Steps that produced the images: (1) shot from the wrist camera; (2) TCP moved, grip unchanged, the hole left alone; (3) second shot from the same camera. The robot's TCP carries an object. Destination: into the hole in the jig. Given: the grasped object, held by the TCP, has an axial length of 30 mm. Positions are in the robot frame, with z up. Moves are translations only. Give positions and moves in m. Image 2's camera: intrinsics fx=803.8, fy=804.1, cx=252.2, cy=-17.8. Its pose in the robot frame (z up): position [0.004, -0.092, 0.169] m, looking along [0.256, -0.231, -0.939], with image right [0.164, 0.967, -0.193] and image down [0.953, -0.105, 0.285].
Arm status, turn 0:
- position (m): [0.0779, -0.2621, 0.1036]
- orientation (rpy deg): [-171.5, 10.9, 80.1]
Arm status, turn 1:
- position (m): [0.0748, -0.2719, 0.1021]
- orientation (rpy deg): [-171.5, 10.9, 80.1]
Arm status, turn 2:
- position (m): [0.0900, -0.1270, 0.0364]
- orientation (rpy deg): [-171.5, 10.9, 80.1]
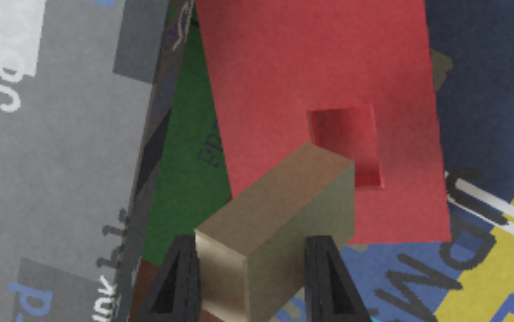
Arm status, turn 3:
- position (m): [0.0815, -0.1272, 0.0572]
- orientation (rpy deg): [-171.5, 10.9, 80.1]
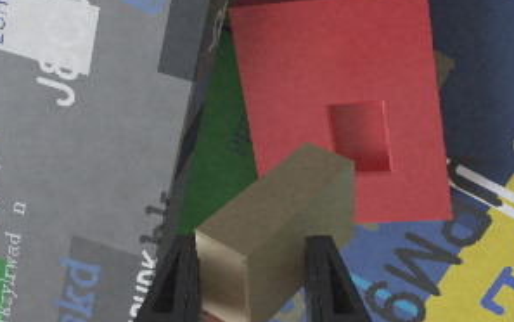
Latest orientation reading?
[-171.5, 10.9, 80.1]

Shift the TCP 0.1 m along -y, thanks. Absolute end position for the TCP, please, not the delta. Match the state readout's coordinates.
[0.0815, -0.2272, 0.0572]

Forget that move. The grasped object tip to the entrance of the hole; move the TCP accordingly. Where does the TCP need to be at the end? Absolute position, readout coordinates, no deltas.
[0.0880, -0.1251, 0.0266]
